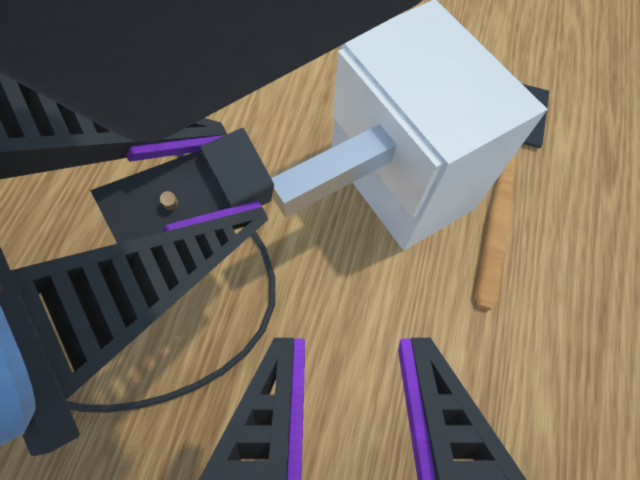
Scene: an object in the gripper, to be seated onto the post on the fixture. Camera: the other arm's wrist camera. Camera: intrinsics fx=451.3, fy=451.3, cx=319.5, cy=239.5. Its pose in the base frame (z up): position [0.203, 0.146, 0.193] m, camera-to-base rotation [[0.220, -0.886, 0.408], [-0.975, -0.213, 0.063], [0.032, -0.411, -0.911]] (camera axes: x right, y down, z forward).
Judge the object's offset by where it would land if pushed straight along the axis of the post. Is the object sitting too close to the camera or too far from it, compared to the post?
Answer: Too close
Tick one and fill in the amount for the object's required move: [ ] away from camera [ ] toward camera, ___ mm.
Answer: Away from camera, 12.8 mm
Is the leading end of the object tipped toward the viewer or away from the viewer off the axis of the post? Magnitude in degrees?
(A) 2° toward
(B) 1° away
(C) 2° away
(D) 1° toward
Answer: A
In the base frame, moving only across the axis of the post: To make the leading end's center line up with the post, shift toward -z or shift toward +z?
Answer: -z
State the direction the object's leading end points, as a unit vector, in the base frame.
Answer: [0.68, -0.73, 0.02]
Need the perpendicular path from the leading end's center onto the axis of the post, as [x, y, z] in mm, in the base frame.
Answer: [-3.2, -3.2, -17.3]
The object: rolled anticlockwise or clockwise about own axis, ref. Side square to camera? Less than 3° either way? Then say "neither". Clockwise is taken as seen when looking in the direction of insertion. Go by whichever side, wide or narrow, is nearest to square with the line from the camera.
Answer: anticlockwise
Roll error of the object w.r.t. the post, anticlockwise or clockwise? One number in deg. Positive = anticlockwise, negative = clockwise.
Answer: -16
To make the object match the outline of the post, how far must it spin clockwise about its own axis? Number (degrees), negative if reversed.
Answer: -16
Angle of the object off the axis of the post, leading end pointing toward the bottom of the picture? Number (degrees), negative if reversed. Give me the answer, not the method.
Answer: 1
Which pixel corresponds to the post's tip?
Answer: x=277, y=199
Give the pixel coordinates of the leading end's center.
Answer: x=258, y=166
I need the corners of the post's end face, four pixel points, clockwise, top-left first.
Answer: x=268, y=179, x=284, y=203, x=285, y=218, x=270, y=195
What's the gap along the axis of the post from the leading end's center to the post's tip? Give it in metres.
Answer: 0.0032 m
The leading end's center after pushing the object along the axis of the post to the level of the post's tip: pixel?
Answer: x=267, y=161
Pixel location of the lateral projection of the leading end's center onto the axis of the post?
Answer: x=269, y=203
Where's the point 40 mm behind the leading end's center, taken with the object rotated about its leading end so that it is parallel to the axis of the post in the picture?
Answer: x=138, y=224
